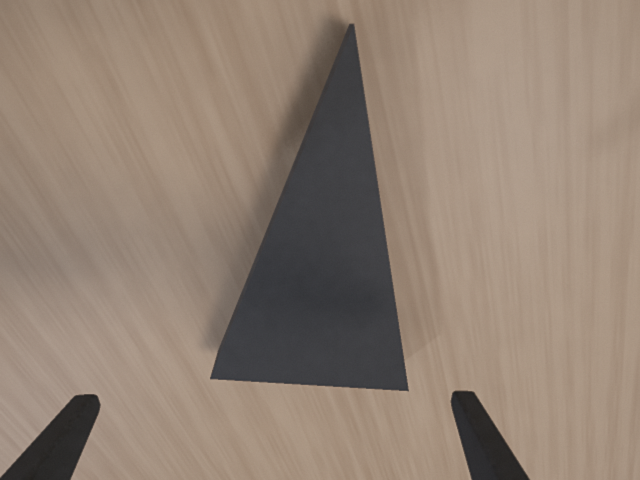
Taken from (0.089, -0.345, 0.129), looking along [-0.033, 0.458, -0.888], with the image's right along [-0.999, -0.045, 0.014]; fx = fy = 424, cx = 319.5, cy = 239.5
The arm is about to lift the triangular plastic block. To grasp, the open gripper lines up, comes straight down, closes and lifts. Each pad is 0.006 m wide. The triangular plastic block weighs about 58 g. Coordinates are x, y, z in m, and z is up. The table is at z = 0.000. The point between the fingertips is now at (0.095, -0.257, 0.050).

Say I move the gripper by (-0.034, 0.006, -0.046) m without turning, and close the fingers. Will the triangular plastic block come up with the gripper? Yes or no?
No

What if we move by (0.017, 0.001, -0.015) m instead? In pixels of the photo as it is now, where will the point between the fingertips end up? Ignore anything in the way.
(220, 359)

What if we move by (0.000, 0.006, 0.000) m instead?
(276, 415)

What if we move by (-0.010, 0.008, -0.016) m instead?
(314, 376)

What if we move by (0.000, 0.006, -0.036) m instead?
(284, 326)

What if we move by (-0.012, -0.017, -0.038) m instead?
(323, 267)

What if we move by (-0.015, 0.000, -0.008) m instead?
(331, 378)

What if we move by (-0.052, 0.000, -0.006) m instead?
(465, 386)
